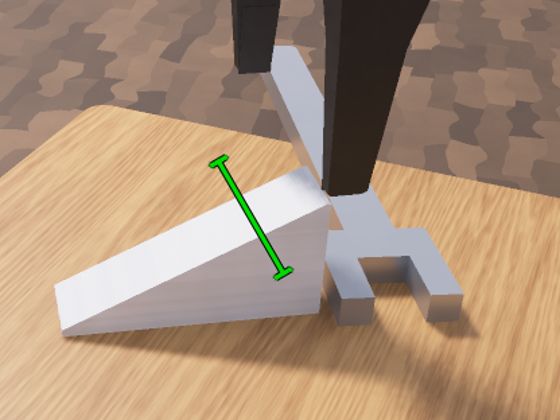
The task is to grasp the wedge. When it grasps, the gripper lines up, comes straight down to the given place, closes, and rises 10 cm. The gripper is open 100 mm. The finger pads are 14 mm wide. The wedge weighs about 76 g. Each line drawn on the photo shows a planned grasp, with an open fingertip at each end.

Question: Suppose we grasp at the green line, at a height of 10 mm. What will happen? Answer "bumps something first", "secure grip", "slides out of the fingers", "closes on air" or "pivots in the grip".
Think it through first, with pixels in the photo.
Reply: Open fingertips: (218, 161) and (283, 273)
Way in: a finger hits the wedge at (307, 190).
Answer: bumps something first
